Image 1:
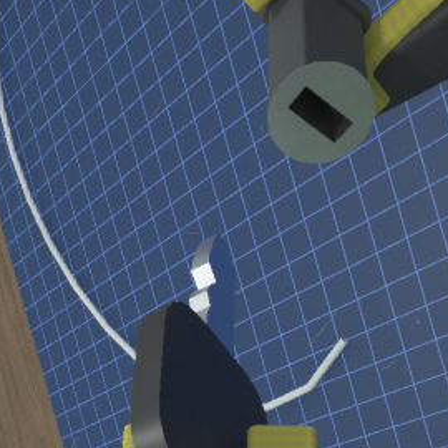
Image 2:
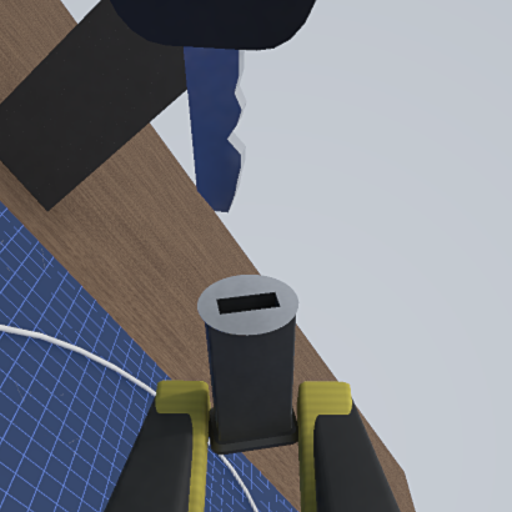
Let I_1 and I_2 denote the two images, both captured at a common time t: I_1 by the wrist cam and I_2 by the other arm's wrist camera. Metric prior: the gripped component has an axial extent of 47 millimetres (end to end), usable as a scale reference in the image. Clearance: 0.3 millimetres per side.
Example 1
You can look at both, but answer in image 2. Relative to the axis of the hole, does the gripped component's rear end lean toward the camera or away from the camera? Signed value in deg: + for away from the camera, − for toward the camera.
-2
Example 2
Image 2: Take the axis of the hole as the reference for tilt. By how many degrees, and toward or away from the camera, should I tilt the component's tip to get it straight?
2 degrees, toward the camera.
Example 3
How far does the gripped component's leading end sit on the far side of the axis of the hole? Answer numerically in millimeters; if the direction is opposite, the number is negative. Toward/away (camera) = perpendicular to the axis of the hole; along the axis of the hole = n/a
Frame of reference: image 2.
22.3
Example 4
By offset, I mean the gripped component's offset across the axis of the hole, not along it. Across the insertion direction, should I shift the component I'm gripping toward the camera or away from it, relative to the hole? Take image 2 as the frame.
I should shift it toward the camera.
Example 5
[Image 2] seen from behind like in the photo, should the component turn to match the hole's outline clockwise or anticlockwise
anticlockwise
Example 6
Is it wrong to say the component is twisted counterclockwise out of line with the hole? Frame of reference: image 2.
Yes
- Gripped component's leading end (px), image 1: (213, 242)
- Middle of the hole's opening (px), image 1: (320, 115)
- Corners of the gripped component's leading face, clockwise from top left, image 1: (201, 240), (218, 232), (225, 243), (209, 251)
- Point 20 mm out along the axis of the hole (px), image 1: (326, 222)
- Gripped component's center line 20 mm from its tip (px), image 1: (211, 342)
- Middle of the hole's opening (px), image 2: (248, 303)
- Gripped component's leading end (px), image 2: (223, 207)
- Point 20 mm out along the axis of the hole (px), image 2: (242, 141)
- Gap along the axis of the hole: 2.0 mm
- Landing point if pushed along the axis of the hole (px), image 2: (224, 219)
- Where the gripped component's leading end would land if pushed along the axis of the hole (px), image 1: (214, 232)
